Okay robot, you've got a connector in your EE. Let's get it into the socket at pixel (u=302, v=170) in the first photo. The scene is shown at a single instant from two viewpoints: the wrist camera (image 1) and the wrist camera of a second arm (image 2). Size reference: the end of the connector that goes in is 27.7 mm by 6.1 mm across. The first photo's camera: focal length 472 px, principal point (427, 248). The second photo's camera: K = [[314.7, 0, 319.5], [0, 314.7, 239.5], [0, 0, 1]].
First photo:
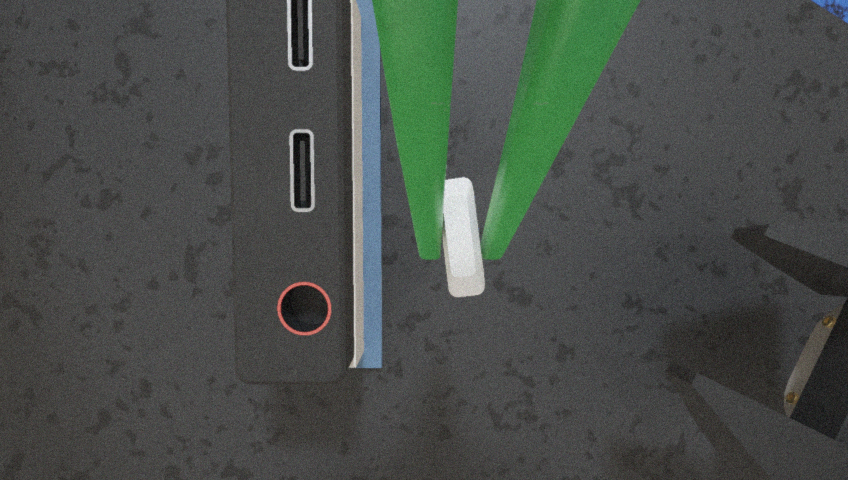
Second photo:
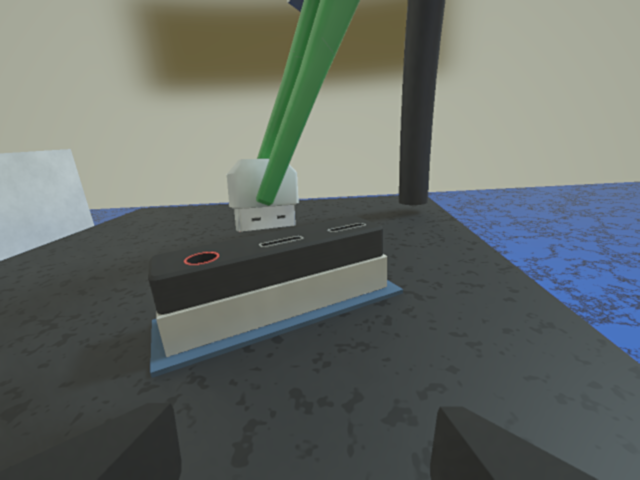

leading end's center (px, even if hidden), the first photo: (465, 241)
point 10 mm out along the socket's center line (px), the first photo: (294, 167)
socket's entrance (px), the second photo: (281, 241)
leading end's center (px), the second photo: (267, 228)
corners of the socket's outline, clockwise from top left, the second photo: (260, 244), (298, 236), (302, 238), (263, 246)
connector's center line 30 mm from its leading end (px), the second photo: (262, 161)
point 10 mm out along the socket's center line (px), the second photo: (280, 227)
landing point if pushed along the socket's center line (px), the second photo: (273, 282)
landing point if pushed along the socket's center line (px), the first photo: (459, 237)
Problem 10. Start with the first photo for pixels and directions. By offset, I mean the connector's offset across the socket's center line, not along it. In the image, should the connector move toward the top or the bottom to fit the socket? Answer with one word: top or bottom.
top
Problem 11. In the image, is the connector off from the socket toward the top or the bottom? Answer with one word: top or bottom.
bottom
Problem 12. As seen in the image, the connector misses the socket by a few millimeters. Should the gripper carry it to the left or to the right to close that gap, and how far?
To the left, 58.7 mm
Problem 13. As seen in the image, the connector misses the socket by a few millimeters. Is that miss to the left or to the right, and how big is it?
To the right, 58.7 mm
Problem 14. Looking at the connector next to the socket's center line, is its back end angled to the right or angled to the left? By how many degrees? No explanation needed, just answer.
left, 7.4°
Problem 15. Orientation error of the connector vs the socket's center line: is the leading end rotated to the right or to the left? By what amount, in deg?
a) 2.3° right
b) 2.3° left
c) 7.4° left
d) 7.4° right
d
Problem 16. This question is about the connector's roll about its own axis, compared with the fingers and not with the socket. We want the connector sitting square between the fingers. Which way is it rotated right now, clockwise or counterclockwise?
Right now it's rotated counterclockwise, by 6.8°.
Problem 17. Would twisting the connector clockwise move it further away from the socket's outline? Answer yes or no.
No
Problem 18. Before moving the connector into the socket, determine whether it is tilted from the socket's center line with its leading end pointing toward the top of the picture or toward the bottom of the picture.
down
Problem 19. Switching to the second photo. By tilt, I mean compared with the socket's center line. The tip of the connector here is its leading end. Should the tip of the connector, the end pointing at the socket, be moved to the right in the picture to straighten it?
Yes
